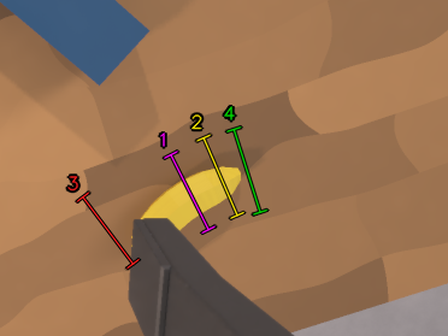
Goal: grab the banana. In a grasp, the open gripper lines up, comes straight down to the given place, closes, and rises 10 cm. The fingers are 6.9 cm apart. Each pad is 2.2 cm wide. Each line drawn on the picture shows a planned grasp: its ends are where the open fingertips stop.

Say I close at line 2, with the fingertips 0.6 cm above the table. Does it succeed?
Yes
